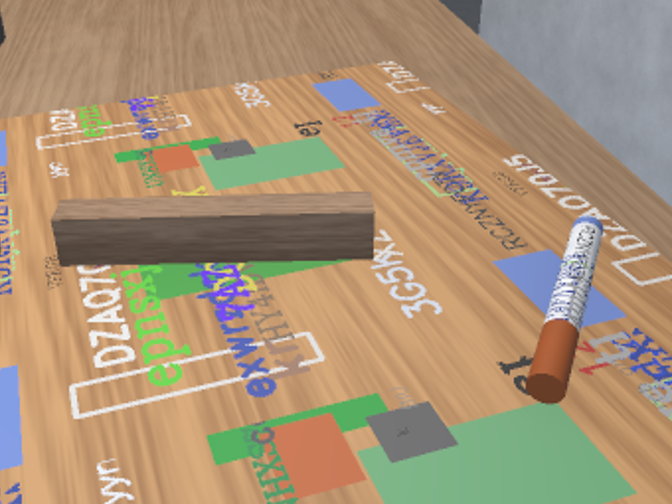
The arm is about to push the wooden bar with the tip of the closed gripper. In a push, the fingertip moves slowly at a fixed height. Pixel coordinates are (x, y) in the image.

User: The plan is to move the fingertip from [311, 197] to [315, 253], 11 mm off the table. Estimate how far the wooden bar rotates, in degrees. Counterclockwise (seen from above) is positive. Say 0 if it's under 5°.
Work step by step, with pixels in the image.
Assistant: In the image, it goes mostly down.
The center of mass is at [214, 229]. Projected to the push's height, it's at [215, 235].
The push's line passes right of the center of mass.
Pushing down, right of the center of mass, turns it clockwise.
Answer: -24
